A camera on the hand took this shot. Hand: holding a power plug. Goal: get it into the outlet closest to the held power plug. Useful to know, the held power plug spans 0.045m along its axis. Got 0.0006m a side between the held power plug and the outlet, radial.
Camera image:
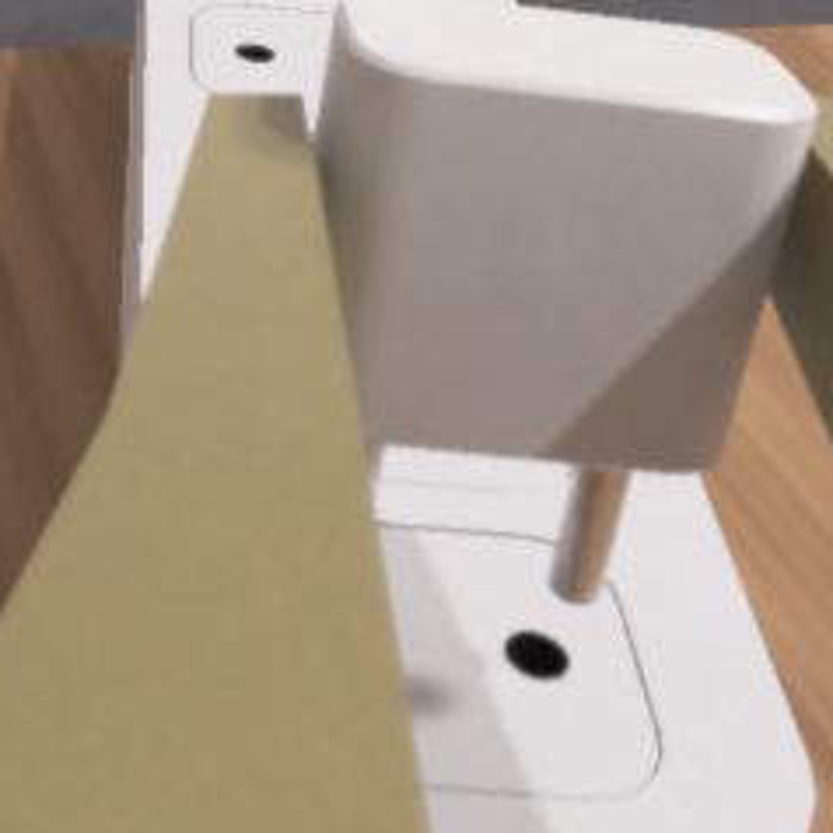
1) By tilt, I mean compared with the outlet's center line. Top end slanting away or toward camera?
away

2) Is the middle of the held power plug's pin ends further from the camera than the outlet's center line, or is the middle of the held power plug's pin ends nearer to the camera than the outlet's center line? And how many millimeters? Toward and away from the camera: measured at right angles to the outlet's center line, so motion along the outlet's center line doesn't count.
nearer, 3.5 mm

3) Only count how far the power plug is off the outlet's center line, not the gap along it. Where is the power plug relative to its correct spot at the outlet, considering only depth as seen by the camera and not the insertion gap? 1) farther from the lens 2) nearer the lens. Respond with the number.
2

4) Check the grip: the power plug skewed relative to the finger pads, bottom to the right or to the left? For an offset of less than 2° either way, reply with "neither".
left

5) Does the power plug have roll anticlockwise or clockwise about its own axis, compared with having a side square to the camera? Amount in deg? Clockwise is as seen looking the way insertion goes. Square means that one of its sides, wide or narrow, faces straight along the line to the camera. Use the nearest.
anticlockwise, 17°

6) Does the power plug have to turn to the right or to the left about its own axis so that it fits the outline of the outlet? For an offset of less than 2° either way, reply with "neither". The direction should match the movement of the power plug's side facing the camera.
neither
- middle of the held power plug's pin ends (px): (453, 581)
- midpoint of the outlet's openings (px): (423, 646)
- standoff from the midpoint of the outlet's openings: 10.8 mm
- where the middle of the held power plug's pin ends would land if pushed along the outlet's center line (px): (429, 680)
